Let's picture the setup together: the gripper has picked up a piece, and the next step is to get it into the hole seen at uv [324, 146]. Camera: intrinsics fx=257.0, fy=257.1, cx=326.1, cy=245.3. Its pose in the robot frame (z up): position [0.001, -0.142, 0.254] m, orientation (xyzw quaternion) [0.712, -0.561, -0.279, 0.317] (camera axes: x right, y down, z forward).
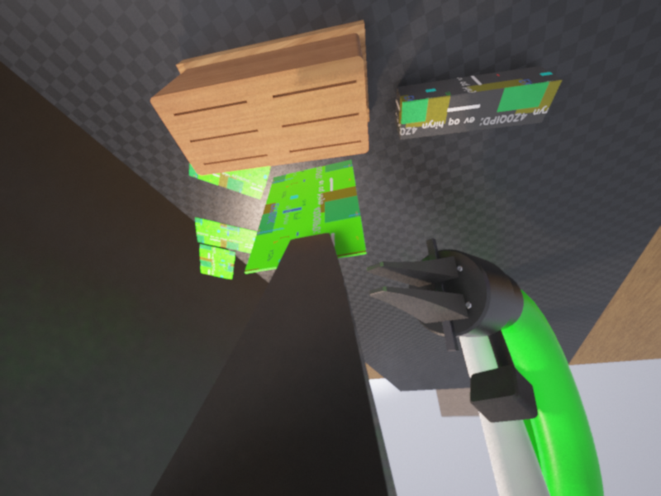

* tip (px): (311, 169)
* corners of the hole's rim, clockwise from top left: (290, 150), (360, 140), (360, 142), (290, 152)
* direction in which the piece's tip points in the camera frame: [0.00, -0.69, 0.73]
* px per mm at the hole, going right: 1.3
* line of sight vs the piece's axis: 27°
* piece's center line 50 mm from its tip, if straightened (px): (304, 221)
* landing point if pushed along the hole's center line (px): (315, 145)
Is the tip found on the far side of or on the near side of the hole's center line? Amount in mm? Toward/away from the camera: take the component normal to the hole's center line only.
near side, 0.1 mm
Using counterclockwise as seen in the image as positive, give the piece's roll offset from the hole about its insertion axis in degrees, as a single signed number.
3
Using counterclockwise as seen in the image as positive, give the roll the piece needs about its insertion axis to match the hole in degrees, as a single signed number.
-3
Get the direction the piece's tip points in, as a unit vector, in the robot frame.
[-0.12, 0.02, -0.99]
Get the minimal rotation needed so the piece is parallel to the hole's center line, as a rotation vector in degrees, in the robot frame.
[-1, -7, 0]
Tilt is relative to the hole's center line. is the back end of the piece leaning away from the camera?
no
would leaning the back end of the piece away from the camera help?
yes
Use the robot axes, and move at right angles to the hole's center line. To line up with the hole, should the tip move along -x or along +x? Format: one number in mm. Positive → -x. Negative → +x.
-0.5
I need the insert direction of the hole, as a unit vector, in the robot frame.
[0.00, 0.00, -1.00]
